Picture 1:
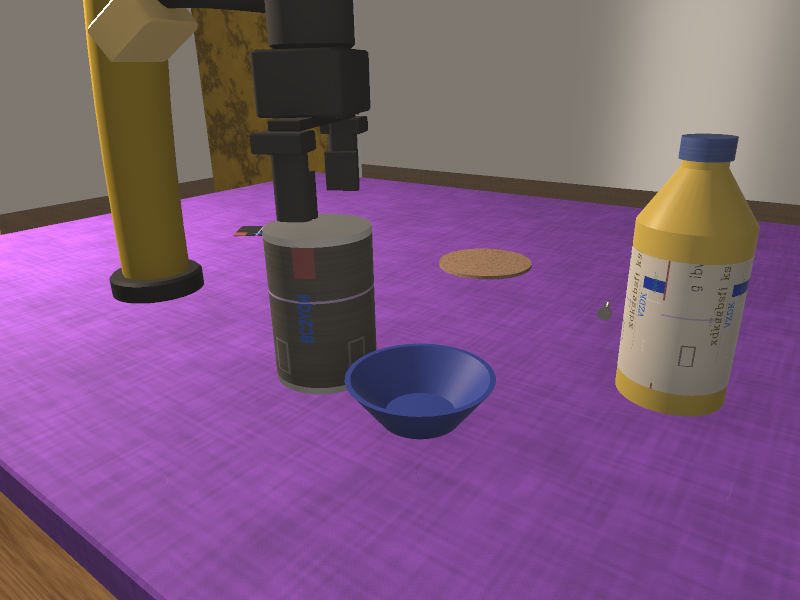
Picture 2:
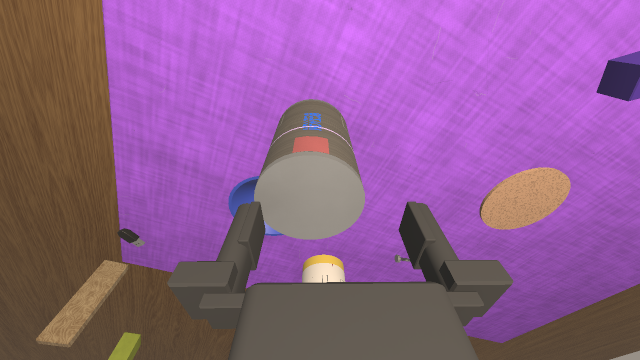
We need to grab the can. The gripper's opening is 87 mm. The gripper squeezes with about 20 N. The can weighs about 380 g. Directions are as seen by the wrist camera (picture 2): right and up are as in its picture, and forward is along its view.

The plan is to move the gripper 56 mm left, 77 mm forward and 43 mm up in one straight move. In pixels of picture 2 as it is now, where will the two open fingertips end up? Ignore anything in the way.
(224, 158) and (315, 158)

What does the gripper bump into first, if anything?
The can

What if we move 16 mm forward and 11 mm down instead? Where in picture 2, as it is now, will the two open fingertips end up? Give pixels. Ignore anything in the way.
(269, 229) and (393, 228)

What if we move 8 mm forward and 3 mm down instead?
(266, 219) and (398, 219)

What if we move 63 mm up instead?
(263, 115) and (402, 116)

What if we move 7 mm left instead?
(252, 216) and (391, 216)

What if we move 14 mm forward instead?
(268, 213) and (395, 213)

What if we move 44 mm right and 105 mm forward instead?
(327, 200) and (407, 200)

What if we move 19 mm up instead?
(263, 186) and (402, 186)

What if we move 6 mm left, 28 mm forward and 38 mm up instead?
(264, 159) and (380, 159)
